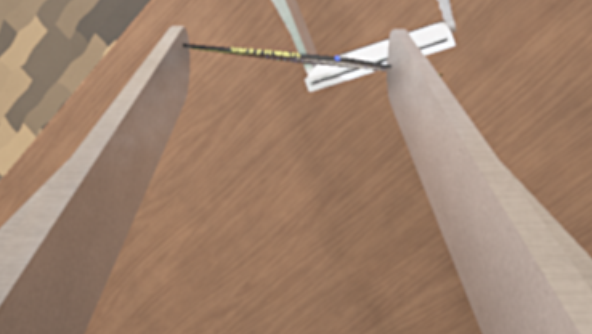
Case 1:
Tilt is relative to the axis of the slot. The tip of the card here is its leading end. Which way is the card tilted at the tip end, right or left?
Right
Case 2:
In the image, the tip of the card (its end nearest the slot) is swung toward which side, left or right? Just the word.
right
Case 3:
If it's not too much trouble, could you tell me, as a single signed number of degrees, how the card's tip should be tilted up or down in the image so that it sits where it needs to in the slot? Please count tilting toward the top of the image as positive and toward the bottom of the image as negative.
+13°
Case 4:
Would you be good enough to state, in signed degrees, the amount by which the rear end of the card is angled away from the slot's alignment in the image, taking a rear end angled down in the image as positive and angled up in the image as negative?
-13°
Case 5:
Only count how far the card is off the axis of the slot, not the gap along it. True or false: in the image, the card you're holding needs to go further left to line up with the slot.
False
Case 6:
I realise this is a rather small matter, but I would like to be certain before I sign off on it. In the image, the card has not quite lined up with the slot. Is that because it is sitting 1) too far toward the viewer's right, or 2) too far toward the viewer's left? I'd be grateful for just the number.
2
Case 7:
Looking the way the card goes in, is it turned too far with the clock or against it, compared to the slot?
With it
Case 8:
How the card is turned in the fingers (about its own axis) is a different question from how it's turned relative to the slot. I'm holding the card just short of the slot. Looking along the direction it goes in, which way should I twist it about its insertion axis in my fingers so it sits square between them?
Counterclockwise
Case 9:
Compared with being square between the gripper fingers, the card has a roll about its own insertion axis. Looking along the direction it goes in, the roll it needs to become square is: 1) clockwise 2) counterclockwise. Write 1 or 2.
2
